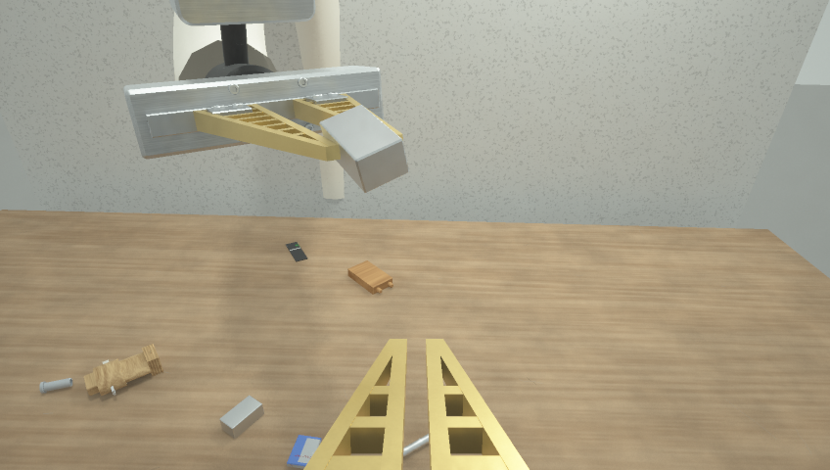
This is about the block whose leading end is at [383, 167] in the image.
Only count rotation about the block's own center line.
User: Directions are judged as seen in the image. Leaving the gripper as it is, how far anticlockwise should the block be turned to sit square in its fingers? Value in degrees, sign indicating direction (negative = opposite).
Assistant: -16
